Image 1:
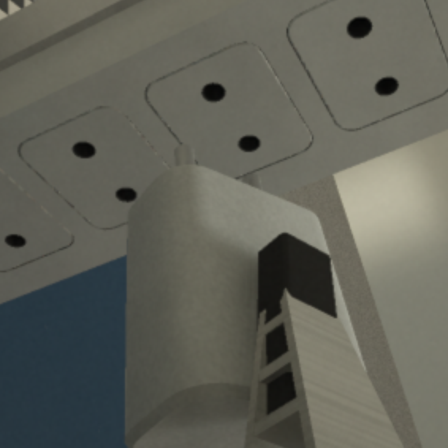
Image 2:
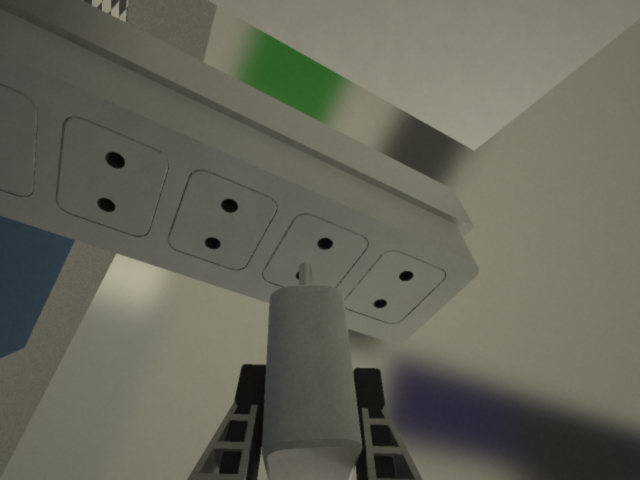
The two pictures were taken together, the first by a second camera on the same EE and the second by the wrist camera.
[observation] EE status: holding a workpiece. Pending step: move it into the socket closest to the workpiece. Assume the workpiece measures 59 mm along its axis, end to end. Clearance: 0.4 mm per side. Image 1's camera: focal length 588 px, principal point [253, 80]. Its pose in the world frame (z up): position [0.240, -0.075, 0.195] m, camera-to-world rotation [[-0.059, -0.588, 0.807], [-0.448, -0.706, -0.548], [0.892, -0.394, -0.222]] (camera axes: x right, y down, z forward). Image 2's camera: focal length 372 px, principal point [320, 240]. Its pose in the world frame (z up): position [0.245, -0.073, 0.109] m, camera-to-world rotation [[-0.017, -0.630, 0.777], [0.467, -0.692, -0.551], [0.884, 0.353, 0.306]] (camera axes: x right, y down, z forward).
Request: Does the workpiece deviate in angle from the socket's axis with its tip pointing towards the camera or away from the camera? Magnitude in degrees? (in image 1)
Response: 1° towards
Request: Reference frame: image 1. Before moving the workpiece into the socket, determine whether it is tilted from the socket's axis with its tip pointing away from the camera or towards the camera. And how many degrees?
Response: 1° towards
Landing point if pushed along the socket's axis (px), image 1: [217, 123]
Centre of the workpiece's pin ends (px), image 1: [218, 164]
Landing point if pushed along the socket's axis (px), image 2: [305, 256]
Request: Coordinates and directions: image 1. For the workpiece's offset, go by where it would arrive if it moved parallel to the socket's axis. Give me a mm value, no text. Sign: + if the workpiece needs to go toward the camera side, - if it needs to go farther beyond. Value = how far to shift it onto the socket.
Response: 1.2
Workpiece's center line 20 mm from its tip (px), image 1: [229, 234]
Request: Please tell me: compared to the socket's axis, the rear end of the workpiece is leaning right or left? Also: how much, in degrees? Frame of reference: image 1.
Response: 6° right
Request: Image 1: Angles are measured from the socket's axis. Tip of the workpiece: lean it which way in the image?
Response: Right
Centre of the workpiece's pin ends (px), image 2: [305, 283]
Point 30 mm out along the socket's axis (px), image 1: [236, 211]
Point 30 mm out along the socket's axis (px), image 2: [313, 321]
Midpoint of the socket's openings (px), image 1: [232, 119]
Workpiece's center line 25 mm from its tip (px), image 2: [307, 346]
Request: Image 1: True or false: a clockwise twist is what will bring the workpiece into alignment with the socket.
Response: True
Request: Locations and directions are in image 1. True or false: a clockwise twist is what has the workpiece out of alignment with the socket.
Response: False
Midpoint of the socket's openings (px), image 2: [313, 260]
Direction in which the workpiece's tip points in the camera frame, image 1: [-0.16, -0.60, 0.78]
